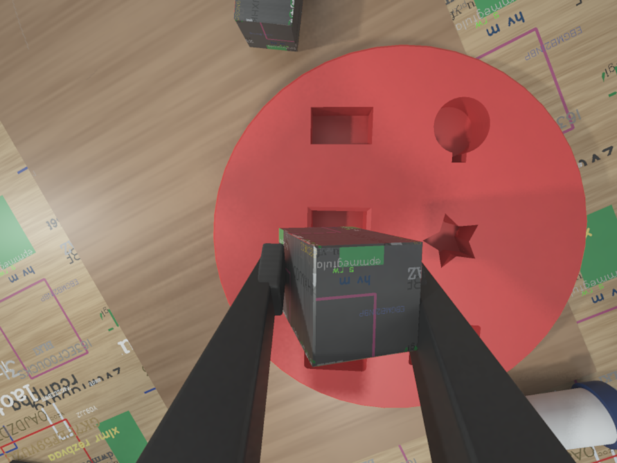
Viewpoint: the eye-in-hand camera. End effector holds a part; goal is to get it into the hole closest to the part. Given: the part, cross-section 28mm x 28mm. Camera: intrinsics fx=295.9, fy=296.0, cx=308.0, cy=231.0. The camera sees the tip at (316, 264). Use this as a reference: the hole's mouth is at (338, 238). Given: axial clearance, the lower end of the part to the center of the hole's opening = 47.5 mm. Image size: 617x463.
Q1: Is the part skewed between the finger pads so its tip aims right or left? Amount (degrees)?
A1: left, 17.1 degrees
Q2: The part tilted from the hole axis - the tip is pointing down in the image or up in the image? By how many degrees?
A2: down, 1.4 degrees
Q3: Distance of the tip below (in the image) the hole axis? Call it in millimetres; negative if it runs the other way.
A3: 2
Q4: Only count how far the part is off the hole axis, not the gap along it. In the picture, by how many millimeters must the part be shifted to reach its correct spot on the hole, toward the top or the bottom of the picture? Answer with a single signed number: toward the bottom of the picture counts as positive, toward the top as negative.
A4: -2 mm
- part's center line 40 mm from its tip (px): (366, 299)
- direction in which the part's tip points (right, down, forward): [-0.28, -0.11, 0.95]
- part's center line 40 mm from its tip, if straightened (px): (309, 306)
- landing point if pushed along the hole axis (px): (319, 242)
